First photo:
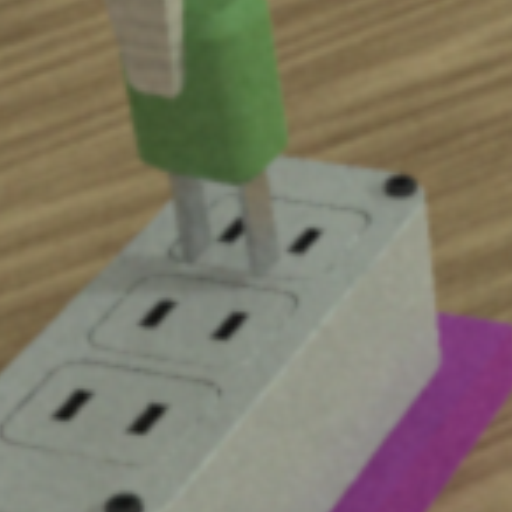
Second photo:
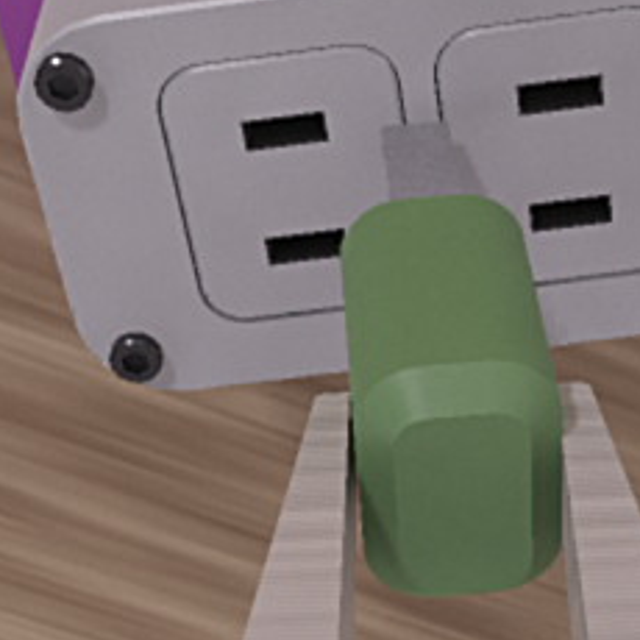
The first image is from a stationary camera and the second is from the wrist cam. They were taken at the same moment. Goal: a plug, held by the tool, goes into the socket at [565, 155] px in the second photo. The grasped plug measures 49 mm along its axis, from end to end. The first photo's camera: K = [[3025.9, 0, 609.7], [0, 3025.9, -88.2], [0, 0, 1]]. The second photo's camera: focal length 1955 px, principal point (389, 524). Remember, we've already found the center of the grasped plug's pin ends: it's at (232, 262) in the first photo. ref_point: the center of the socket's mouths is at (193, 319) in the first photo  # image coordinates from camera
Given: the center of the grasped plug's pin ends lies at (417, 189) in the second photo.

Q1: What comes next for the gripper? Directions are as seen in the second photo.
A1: Swing the plug's back end 3 deg to the left, pivoting on its leading end. Turn it 5 deg anticlockwise, as seen from its back end. Shift the plug 14 mm to the right and 1 mm toward the viewer. Then slide it straight in.

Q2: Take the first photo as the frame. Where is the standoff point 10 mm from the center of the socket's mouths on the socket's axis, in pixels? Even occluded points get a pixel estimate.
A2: (186, 264)

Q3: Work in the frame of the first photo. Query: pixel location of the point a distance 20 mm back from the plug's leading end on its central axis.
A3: (214, 155)

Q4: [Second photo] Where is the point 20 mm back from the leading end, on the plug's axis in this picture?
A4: (434, 301)

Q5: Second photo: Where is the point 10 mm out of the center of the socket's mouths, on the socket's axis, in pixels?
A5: (575, 208)

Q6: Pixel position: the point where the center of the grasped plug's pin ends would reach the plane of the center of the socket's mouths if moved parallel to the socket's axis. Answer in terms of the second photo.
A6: (417, 180)

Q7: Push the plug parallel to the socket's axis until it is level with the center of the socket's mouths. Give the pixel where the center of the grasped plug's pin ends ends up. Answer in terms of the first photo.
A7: (233, 272)
